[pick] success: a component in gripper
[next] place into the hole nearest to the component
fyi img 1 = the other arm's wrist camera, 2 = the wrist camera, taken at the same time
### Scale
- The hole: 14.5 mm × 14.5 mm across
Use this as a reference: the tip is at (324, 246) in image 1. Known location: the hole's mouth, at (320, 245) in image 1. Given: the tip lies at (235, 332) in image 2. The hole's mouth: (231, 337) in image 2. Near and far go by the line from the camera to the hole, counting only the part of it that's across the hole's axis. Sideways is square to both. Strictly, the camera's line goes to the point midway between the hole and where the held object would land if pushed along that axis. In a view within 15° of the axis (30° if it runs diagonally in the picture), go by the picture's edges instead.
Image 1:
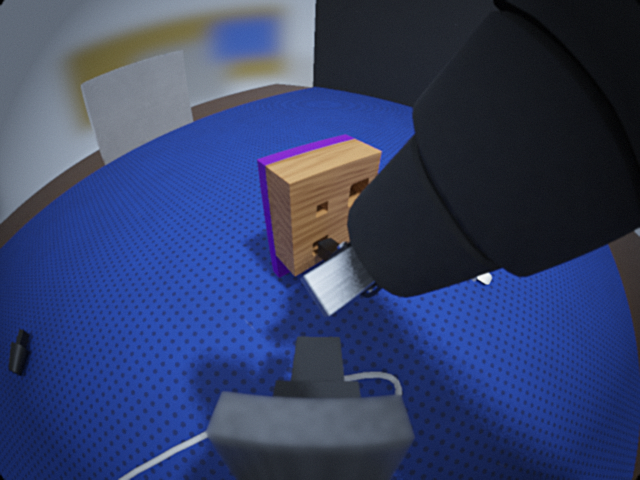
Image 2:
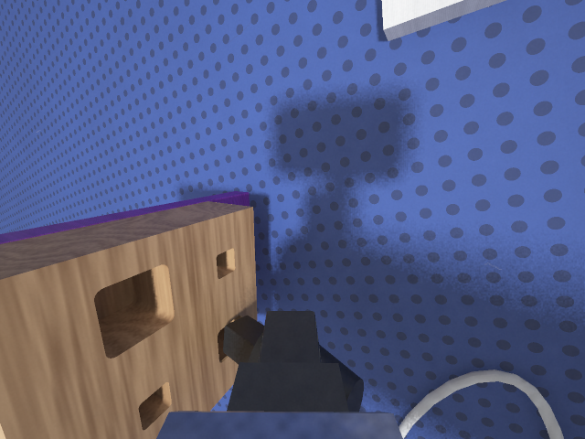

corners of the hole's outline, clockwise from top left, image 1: (313, 243), (328, 234), (327, 248), (312, 256)
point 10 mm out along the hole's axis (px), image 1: (328, 253)
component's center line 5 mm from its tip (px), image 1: (328, 249)
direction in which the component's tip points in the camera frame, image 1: [-0.60, -0.44, 0.67]
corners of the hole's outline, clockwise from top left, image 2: (217, 333), (241, 314), (242, 341), (220, 363)
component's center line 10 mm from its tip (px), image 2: (250, 343)
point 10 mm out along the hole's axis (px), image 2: (249, 345)
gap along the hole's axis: 1.5 mm
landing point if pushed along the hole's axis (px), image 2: (232, 331)
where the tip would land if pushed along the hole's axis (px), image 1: (322, 245)
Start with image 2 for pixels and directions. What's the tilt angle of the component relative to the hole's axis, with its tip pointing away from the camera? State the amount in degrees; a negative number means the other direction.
6
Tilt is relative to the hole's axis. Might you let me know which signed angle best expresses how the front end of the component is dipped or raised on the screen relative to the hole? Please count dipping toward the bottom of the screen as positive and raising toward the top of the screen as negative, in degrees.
-9°
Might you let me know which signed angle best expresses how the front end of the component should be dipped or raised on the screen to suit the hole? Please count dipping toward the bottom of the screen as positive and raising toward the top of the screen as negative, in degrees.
+9°
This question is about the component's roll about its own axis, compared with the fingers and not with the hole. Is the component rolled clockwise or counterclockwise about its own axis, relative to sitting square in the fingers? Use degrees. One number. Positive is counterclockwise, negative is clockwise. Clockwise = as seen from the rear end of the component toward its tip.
-7
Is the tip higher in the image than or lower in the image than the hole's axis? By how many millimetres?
higher, 2.5 mm
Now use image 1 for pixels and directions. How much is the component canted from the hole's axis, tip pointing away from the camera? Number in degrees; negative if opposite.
10
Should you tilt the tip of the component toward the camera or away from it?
toward
